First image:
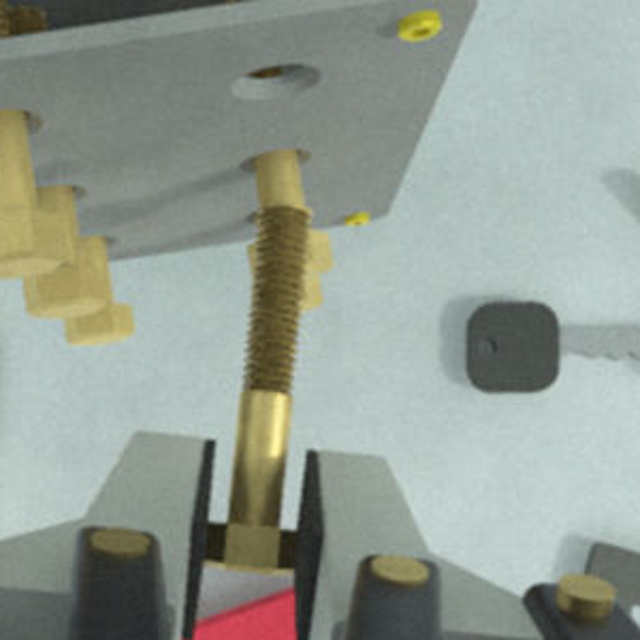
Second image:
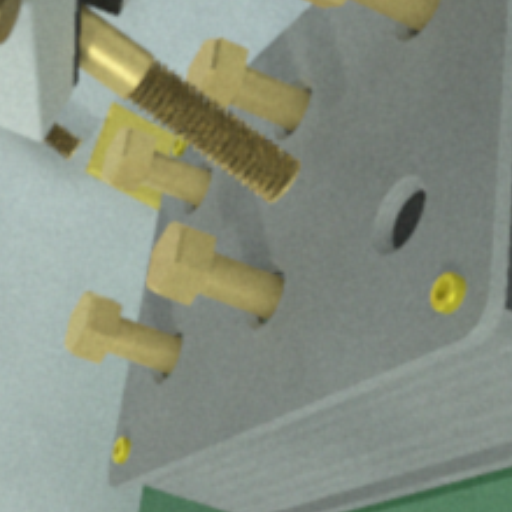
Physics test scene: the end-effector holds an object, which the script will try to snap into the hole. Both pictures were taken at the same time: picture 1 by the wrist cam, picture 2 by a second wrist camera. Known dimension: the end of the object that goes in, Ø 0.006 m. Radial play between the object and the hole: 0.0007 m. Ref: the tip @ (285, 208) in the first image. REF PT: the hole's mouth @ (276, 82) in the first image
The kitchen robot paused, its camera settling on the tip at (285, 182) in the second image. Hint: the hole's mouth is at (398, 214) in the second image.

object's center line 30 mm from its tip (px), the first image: (257, 484)
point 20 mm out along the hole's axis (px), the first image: (306, 270)
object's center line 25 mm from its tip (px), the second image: (103, 52)
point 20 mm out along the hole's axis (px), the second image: (242, 150)
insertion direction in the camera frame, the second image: [0.91, 0.33, 0.26]
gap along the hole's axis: 12.3 mm
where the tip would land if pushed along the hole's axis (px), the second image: (377, 220)
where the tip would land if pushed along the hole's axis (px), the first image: (268, 96)

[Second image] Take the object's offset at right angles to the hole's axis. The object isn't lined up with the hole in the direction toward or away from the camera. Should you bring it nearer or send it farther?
Nearer

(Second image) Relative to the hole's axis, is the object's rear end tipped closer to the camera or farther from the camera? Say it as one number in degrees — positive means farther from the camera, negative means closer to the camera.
+8

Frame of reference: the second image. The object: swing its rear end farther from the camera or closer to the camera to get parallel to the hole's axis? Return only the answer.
closer
